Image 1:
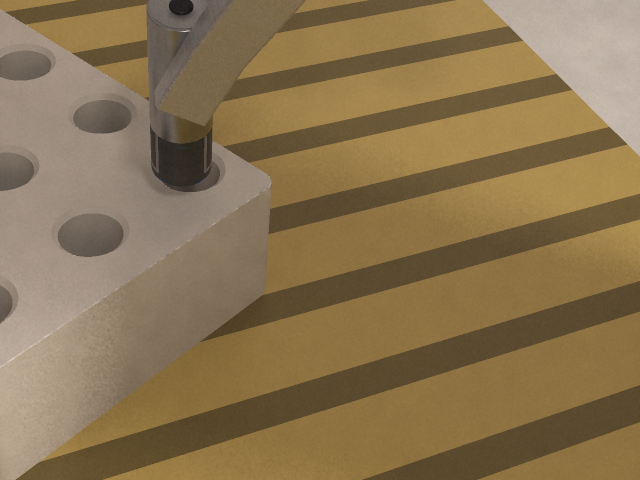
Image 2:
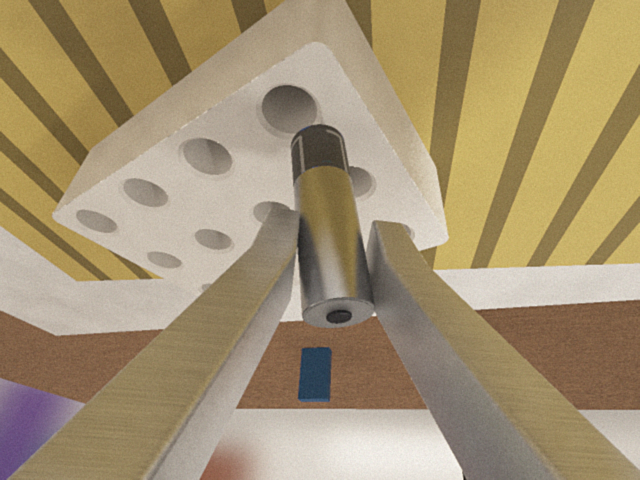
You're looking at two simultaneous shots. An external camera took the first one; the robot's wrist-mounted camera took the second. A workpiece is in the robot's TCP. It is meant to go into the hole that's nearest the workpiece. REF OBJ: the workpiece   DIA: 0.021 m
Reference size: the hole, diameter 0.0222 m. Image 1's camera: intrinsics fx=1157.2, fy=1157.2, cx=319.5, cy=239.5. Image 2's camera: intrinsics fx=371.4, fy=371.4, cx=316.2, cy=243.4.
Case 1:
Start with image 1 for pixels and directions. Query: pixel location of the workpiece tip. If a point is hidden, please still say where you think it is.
[181, 164]
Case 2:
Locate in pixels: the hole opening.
[189, 168]
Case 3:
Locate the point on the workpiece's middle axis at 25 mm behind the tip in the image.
[181, 113]
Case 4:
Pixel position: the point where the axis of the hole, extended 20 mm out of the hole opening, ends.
[189, 125]
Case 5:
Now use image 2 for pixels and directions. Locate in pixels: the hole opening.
[289, 113]
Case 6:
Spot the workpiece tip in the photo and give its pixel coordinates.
[317, 145]
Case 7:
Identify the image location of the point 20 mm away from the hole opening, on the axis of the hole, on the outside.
[283, 147]
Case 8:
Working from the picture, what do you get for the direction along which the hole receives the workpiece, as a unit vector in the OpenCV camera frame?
[0.06, -0.82, 0.57]
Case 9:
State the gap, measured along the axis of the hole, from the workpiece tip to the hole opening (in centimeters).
1.2
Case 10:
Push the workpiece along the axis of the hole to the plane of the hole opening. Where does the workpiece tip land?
[319, 125]
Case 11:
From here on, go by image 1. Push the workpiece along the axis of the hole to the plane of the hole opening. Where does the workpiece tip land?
[181, 191]
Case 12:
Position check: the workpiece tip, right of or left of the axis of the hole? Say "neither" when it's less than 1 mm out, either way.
left
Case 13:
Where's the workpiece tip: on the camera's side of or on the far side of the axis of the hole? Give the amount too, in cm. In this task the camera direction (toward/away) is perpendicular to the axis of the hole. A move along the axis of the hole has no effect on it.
1.3 cm to the camera's side
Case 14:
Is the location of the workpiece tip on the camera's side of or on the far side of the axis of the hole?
camera's side
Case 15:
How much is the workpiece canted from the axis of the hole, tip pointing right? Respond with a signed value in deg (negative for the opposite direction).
0
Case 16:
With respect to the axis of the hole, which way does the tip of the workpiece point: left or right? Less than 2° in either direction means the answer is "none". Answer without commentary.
none
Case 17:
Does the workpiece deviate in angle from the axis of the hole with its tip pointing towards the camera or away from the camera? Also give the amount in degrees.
8° away
